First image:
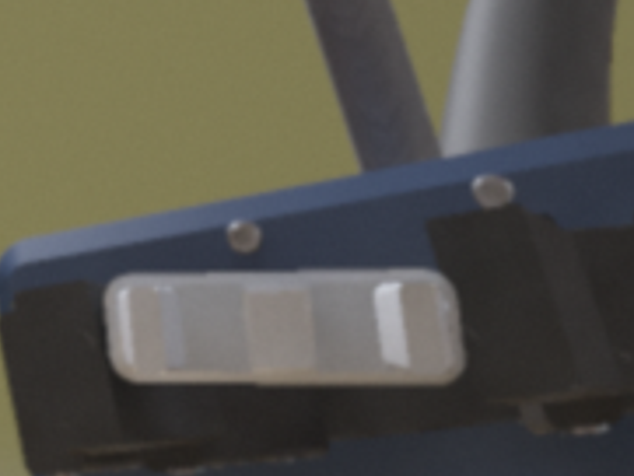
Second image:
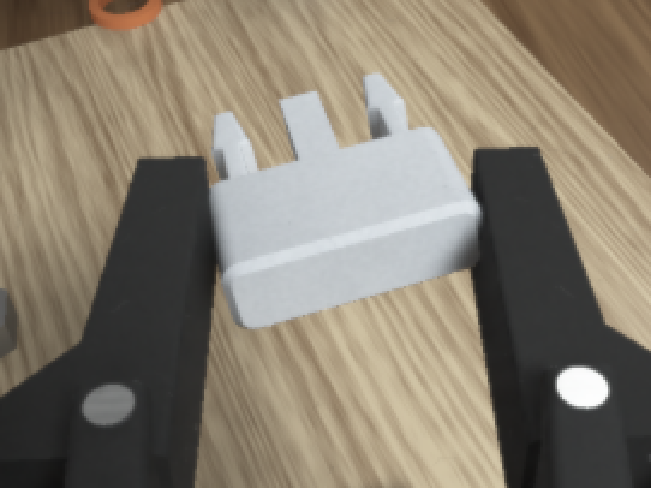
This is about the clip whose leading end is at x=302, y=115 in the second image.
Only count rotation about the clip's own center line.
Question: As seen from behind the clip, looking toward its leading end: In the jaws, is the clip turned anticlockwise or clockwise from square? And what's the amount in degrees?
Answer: Anticlockwise, 9 deg
